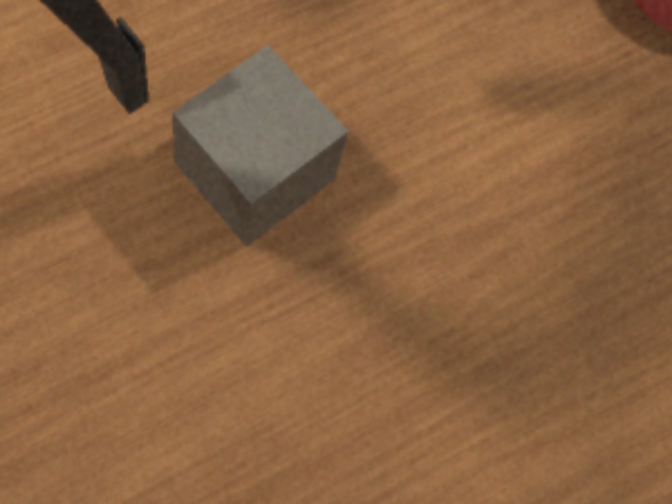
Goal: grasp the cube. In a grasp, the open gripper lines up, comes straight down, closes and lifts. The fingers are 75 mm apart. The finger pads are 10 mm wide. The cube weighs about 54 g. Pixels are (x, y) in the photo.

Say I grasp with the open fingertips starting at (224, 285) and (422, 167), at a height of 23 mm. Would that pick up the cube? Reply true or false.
false
